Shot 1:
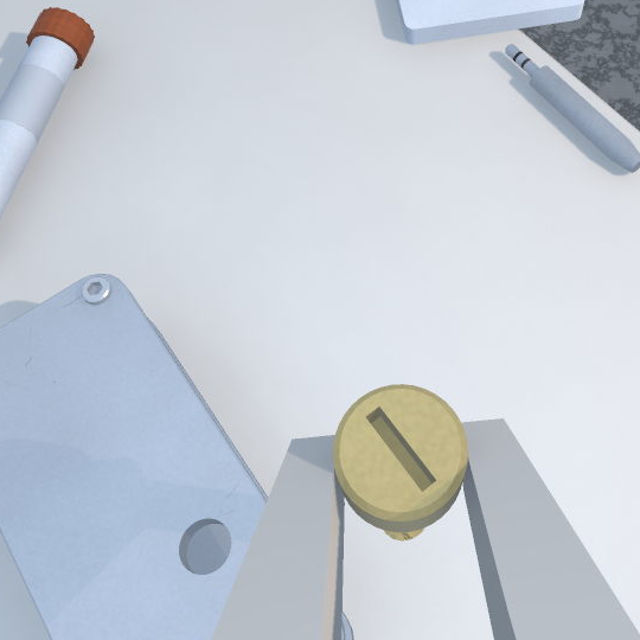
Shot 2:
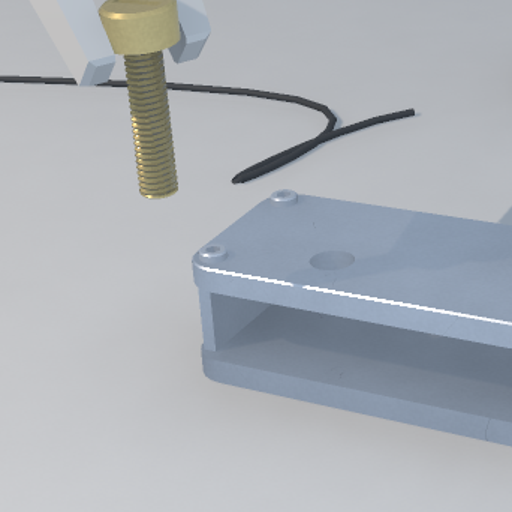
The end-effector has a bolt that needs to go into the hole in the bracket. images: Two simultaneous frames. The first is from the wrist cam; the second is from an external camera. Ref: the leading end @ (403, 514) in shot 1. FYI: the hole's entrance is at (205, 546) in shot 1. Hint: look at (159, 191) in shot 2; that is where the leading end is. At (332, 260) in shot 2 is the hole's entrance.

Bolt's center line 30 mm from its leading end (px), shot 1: (401, 468)
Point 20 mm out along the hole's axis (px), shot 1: (175, 527)
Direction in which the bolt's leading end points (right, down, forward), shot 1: [0.01, 0.52, 0.86]
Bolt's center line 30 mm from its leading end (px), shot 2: (142, 49)
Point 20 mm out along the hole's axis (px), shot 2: (326, 172)
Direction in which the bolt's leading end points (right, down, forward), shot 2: [0.13, 0.89, 0.44]
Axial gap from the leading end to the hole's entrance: 25.1 mm
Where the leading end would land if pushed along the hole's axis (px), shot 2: (171, 303)
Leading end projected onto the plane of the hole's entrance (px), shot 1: (405, 539)

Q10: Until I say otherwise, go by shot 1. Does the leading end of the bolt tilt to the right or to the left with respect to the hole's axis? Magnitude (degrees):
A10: 0 degrees

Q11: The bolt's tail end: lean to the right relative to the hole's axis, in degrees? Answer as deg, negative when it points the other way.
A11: 0

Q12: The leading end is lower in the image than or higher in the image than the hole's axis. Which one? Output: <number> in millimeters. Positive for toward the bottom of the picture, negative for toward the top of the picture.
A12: -1.0

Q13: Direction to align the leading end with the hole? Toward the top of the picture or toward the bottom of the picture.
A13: Down
